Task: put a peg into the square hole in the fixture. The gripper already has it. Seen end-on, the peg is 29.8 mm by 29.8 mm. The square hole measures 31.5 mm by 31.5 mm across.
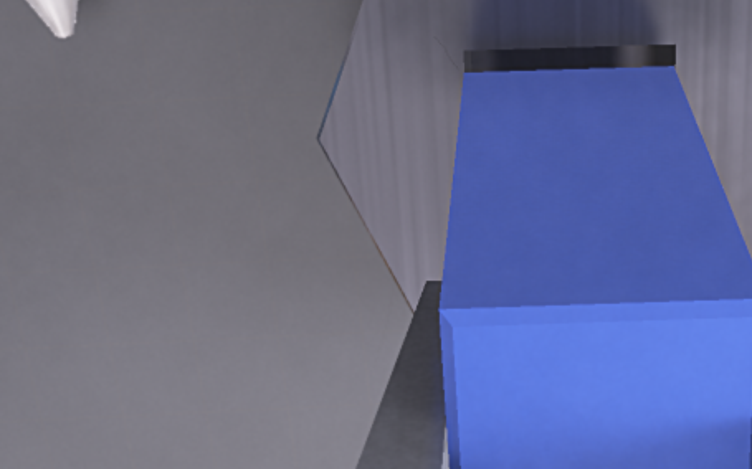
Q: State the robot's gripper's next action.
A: It's lined up and straight, so push it straight in.
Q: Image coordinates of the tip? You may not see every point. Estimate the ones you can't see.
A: (570,163)
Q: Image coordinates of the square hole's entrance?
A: (571,146)
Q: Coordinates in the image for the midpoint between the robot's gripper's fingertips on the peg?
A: (588,315)
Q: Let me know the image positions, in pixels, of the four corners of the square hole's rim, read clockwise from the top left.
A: (463,50), (675,44), (672,236), (473,242)
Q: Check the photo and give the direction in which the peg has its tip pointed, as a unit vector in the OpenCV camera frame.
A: [-0.02, -0.39, 0.92]
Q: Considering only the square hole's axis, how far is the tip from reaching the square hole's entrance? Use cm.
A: 0.74 cm
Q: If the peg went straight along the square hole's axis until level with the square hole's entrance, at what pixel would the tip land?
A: (568,145)
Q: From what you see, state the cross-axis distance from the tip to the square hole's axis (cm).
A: 0.05 cm
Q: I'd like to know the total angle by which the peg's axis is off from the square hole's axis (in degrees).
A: 0°
